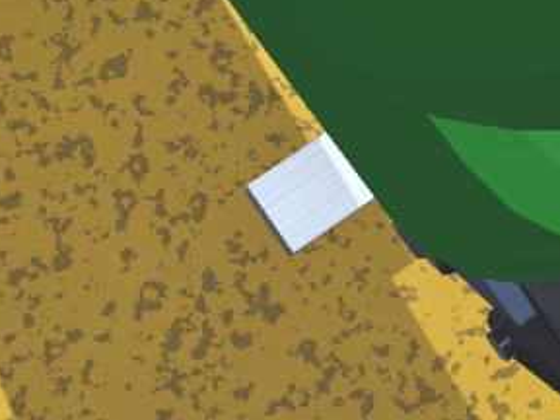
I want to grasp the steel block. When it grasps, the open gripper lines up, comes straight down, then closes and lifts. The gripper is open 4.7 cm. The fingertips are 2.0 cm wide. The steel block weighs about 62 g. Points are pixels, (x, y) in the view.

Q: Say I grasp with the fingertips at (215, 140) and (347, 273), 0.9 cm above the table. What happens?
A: It's held firmly, and lifts cleanly.
